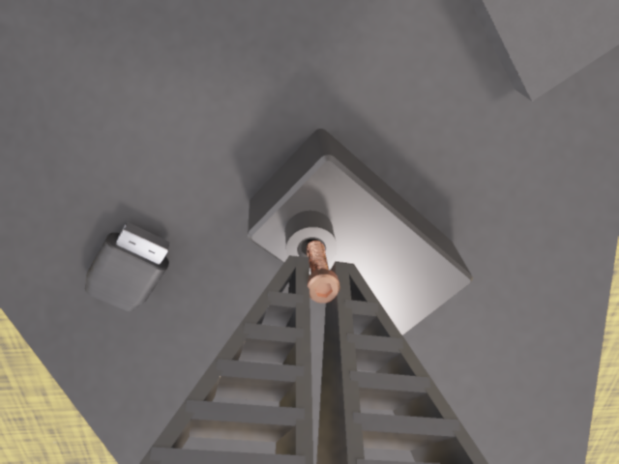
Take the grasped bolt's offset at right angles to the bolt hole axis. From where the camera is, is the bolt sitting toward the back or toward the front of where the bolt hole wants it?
front

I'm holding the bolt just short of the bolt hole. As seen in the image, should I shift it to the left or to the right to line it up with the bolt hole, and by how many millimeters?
To the left, 1 mm

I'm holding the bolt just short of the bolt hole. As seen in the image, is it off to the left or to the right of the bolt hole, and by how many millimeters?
To the right, 1 mm

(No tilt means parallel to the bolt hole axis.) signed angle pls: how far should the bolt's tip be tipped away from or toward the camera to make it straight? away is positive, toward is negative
-8.9°
